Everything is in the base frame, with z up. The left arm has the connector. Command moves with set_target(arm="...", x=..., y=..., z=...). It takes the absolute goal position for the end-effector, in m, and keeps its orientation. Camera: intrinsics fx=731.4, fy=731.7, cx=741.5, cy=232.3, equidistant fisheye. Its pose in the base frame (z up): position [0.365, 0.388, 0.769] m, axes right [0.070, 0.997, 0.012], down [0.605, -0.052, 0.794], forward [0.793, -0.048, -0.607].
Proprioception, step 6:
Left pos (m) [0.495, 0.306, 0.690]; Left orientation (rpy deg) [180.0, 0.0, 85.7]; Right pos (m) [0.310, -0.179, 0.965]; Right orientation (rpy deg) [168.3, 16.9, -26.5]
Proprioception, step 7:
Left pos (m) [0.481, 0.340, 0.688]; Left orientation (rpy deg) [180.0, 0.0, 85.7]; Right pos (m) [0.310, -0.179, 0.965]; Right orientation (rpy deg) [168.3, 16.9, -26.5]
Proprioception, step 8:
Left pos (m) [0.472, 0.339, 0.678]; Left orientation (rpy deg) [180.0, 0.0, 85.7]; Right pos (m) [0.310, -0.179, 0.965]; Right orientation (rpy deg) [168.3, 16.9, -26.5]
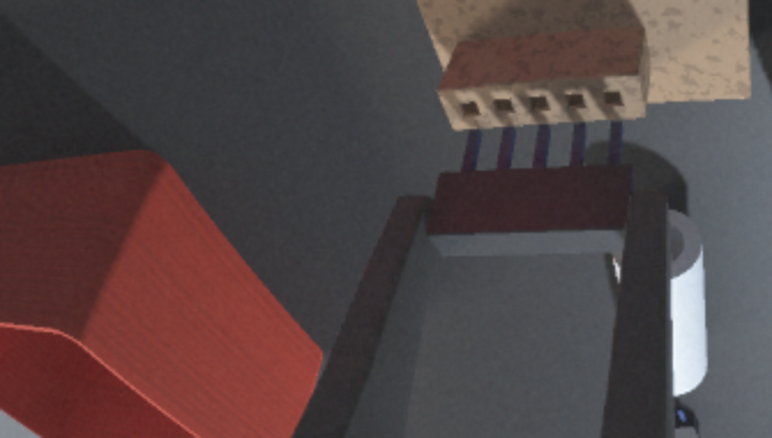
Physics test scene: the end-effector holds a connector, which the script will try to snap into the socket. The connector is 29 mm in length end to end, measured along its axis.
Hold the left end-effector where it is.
set_target(arm="left", x=0.472, y=0.339, z=0.678)
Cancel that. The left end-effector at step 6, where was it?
[0.495, 0.306, 0.690]
